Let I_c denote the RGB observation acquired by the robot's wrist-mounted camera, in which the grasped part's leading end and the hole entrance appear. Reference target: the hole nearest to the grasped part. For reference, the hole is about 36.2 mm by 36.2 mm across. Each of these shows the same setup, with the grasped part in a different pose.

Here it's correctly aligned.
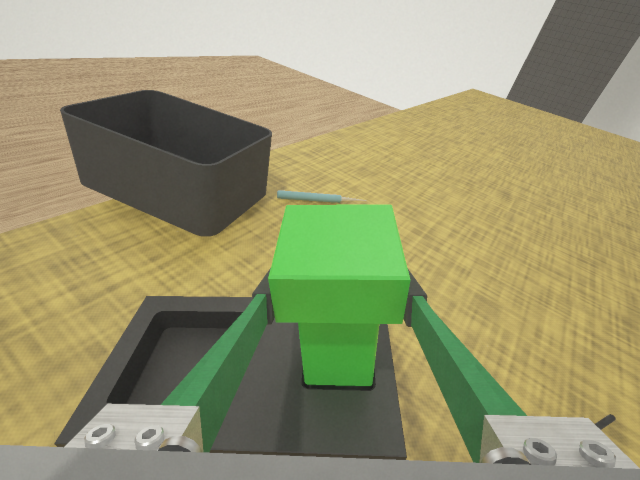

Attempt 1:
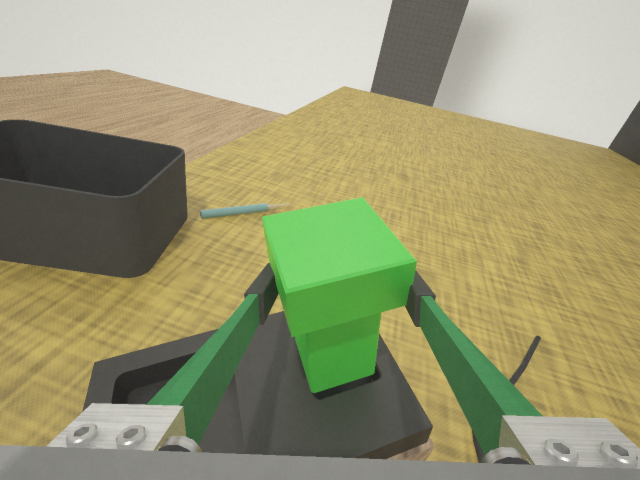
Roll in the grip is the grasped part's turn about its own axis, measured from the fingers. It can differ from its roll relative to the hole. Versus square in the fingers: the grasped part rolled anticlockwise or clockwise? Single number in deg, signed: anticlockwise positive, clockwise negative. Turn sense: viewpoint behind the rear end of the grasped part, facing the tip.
20
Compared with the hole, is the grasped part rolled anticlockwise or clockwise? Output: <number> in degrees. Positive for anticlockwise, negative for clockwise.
-1
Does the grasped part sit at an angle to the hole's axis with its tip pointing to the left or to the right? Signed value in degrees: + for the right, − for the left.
0
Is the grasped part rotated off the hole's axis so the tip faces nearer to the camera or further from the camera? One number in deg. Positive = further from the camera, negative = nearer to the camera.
0
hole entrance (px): (337, 358)

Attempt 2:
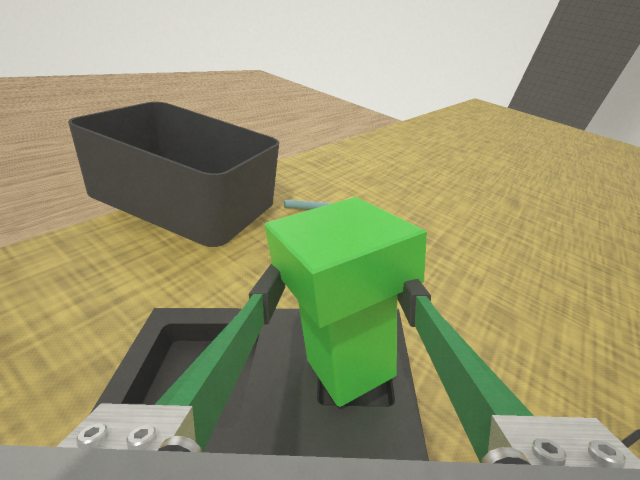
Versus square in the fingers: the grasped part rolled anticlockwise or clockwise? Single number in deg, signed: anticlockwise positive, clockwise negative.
30
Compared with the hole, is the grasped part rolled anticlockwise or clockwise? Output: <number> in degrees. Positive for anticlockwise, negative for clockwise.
31
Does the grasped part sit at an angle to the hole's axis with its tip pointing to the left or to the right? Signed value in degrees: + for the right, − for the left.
4
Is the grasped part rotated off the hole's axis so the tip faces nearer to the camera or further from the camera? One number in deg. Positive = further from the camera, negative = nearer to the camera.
-7
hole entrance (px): (354, 370)

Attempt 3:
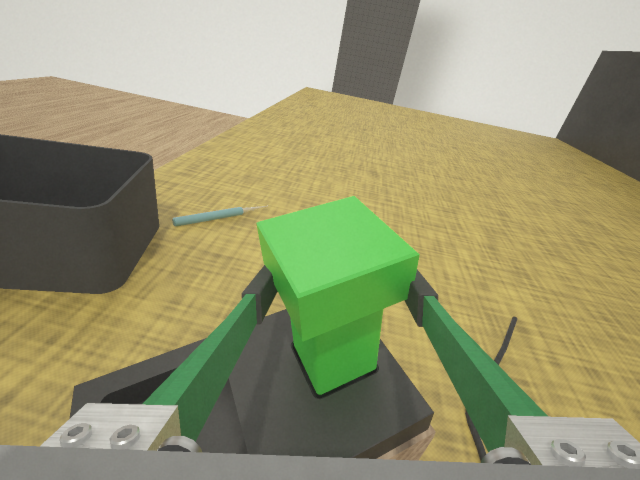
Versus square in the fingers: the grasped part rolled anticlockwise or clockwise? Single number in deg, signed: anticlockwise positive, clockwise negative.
27
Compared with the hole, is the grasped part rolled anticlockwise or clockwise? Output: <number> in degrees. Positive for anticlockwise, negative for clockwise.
0
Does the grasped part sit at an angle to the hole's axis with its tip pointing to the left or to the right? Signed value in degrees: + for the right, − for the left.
0
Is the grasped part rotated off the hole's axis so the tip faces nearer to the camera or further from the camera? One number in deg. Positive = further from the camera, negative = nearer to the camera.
0
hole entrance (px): (333, 355)

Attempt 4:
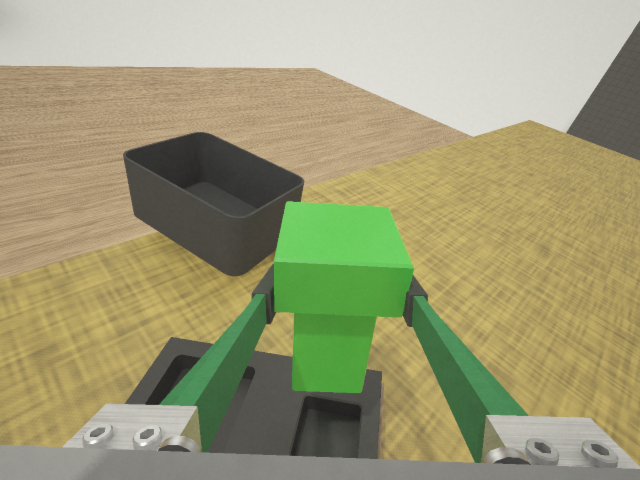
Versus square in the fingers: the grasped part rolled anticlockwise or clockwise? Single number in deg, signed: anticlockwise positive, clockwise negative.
3
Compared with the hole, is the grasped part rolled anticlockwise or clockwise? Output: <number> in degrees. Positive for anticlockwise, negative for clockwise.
12
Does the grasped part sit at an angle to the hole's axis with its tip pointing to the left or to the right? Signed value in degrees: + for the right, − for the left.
-5
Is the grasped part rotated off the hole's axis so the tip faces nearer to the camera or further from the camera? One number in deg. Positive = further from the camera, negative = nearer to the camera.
-4
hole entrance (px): (327, 428)

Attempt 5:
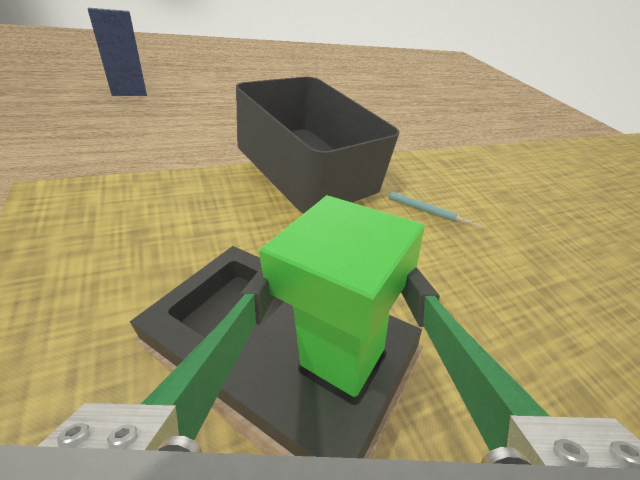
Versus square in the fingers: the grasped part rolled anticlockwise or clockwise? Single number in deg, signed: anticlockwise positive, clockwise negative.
-31
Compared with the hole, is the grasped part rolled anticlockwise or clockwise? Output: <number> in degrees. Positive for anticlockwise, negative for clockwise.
0
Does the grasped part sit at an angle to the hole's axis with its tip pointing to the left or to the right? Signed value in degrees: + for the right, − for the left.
0
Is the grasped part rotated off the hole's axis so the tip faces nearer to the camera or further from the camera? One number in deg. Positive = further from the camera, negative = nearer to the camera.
0
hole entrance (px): (342, 360)

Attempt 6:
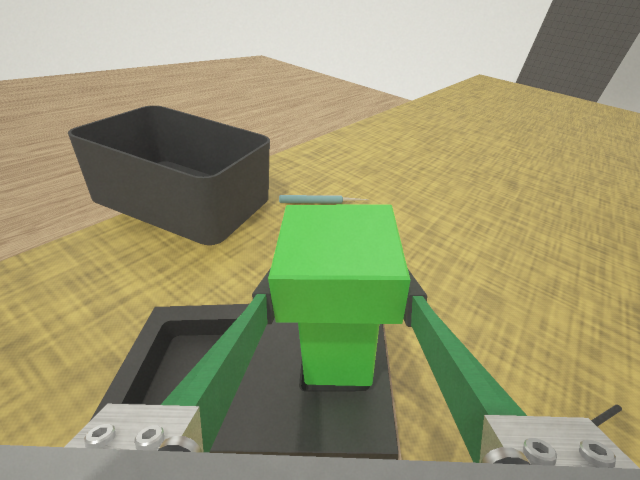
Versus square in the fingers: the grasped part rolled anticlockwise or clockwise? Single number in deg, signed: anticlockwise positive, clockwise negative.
0
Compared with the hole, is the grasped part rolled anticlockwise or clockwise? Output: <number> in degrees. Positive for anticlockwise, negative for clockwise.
0
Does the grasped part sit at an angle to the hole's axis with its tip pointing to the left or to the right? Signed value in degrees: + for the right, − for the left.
-4
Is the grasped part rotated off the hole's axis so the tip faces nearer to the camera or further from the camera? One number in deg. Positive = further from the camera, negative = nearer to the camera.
0
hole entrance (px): (334, 358)

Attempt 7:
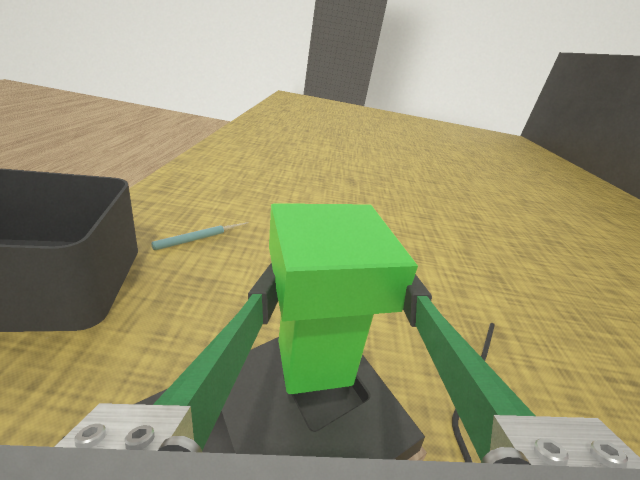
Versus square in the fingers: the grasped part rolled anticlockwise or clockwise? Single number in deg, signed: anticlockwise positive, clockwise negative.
16
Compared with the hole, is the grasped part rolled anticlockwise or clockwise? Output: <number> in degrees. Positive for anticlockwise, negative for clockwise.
-17
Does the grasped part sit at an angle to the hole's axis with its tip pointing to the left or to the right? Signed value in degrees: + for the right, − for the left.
-9
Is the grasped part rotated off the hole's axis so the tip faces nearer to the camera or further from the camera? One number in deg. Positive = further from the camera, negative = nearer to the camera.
-5
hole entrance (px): (325, 385)
